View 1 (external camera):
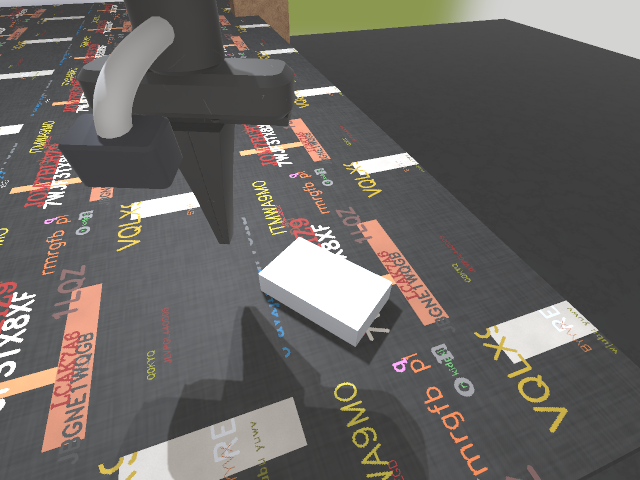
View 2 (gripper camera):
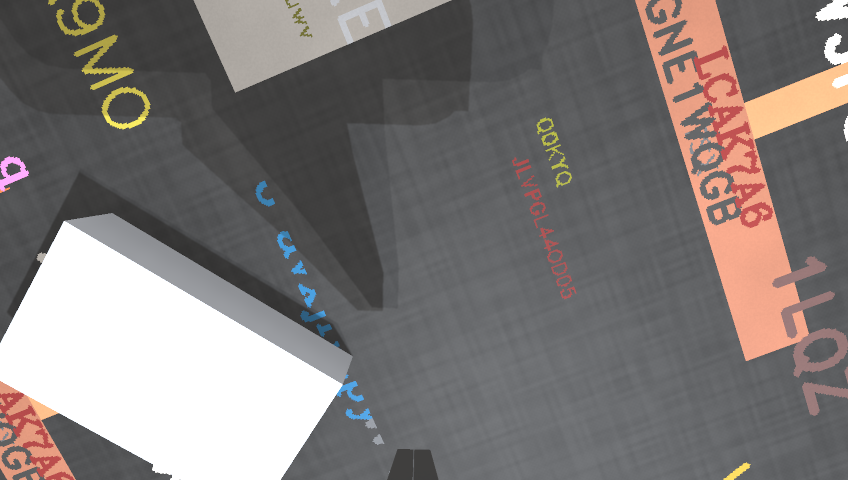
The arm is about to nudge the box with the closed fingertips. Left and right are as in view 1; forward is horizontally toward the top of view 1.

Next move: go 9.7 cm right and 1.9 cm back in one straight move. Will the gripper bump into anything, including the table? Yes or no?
No
